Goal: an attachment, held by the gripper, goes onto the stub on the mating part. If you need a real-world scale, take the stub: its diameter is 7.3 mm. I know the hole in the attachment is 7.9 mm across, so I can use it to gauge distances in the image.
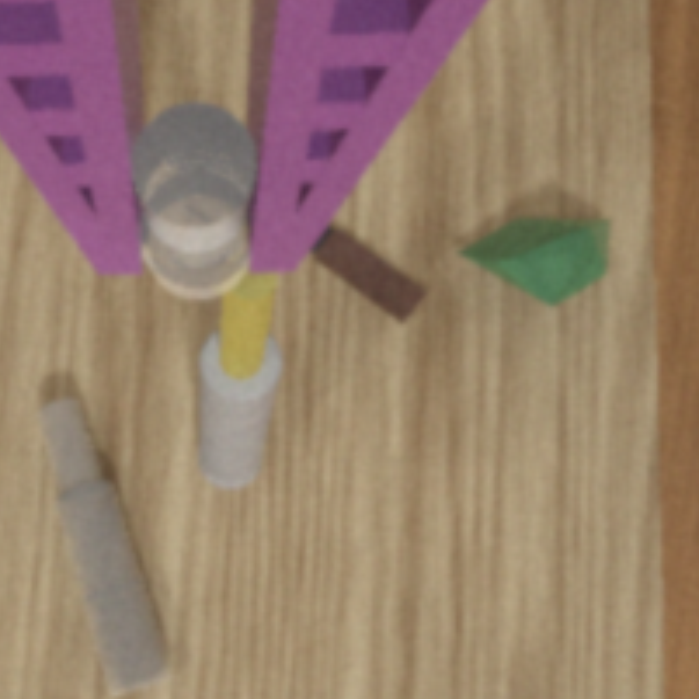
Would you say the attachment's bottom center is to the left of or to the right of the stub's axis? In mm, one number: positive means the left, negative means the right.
7.2
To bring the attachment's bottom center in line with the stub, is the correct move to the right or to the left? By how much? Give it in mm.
right, 7.2 mm
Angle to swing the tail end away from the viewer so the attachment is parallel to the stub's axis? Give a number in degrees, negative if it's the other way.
18
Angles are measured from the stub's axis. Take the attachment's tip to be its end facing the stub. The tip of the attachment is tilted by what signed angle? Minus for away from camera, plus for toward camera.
-18°
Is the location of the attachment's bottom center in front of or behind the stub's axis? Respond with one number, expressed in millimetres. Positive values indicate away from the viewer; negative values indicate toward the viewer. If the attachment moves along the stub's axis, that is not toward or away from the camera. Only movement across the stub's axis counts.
0.1
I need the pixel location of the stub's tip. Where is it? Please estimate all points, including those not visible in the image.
(250, 275)
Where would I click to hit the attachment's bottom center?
(198, 247)
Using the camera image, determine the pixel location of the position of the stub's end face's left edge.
(224, 274)
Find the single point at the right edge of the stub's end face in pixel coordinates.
(277, 276)
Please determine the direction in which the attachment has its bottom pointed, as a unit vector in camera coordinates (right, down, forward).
[0.10, -0.03, 0.99]
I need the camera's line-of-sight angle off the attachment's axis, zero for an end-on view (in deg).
6°
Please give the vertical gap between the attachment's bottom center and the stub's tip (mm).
8.4 mm
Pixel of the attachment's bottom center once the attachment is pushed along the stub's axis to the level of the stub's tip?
(198, 272)
